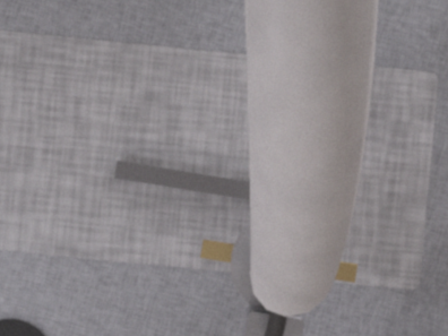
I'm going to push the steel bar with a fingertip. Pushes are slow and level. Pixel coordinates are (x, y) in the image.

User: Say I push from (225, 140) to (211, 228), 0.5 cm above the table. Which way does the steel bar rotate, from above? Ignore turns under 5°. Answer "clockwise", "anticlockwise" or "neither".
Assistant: clockwise
